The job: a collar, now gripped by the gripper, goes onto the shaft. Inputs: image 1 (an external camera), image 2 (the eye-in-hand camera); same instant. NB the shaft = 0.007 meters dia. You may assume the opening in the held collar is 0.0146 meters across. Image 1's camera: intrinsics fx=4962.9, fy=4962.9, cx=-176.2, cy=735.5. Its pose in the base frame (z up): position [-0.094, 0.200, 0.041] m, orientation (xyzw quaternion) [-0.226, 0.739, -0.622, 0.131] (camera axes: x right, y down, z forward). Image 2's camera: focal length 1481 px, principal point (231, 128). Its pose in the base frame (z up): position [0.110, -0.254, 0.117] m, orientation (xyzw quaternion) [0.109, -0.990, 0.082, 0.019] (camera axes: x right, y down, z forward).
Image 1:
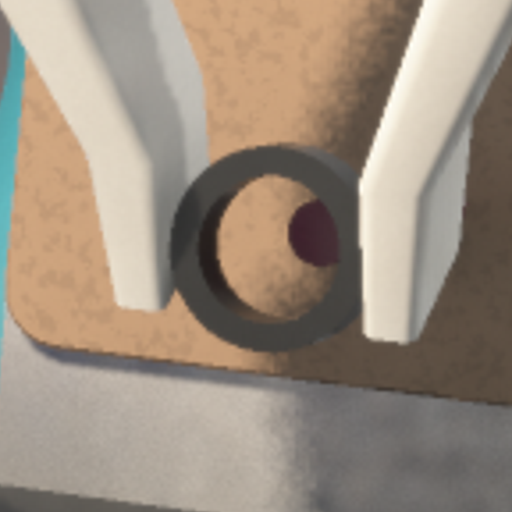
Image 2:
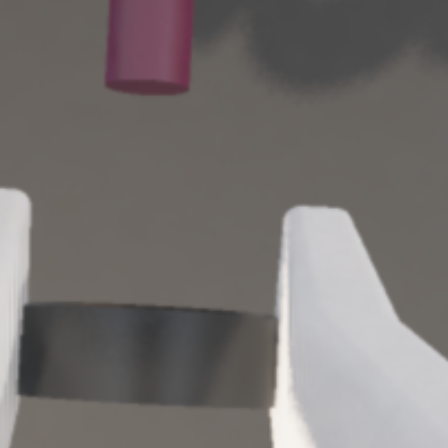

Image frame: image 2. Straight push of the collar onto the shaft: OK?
Yes. It's lined up and straight, so slide it straight on.
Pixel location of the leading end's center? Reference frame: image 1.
(287, 245)
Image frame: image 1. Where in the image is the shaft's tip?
(319, 233)
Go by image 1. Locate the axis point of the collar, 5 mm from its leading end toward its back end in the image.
(274, 248)
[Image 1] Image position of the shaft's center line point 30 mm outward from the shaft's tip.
(243, 251)
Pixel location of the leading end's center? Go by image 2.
(151, 309)
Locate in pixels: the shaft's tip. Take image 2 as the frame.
(147, 87)
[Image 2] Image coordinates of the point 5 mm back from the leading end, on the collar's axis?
(147, 372)
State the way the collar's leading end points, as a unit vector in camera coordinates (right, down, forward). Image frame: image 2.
[0.05, -0.99, 0.16]
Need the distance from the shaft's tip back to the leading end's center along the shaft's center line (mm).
18
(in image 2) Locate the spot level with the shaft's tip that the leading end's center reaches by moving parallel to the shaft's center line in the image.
(163, 88)
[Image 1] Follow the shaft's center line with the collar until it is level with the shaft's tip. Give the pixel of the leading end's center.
(332, 234)
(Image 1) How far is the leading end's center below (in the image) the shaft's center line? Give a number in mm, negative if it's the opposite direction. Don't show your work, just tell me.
0
